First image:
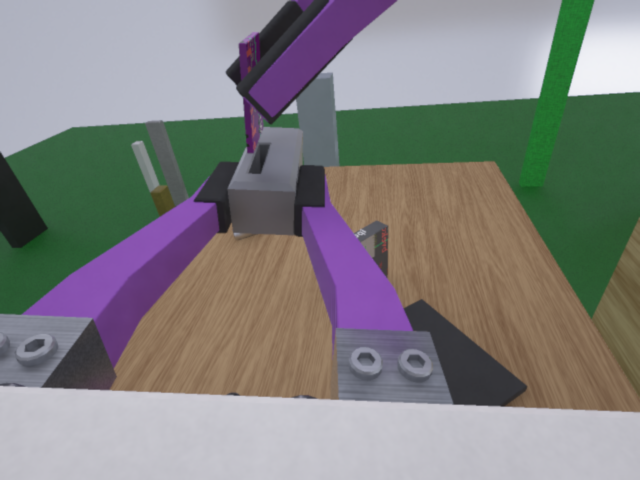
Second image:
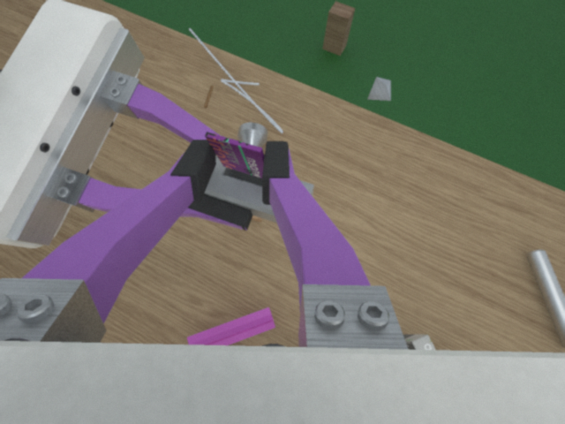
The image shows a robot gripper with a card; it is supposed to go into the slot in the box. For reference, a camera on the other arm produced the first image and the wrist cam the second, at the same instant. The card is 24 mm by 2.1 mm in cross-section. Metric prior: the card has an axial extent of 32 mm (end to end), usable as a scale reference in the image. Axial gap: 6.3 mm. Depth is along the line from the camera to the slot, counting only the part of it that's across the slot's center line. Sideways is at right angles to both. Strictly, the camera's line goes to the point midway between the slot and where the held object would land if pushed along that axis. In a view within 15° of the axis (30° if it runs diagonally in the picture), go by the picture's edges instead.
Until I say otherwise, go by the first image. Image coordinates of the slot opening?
(259, 156)

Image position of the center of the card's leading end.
(255, 140)

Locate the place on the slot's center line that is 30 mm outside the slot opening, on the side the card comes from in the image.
(254, 67)

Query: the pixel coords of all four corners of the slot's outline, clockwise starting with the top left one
(259, 142), (270, 143), (260, 173), (247, 172)

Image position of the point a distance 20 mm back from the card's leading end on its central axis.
(252, 79)

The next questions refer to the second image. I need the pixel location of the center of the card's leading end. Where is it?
(246, 171)

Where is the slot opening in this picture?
(247, 177)

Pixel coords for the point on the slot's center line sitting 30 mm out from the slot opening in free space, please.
(236, 152)

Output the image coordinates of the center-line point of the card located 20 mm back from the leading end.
(238, 154)

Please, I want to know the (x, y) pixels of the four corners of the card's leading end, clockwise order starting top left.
(225, 162), (270, 176), (268, 180), (223, 166)

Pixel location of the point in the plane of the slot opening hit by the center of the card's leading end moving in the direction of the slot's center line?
(248, 176)

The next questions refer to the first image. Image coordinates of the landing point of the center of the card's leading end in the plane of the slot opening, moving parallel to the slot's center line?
(257, 156)

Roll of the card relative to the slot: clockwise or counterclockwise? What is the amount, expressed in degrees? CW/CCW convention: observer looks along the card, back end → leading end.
0.0 degrees

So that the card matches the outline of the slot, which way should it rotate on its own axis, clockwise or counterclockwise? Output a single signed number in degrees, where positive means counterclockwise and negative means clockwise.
0.0

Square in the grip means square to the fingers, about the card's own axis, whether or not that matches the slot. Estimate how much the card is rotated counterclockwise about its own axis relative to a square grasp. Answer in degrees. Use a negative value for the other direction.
-18.2
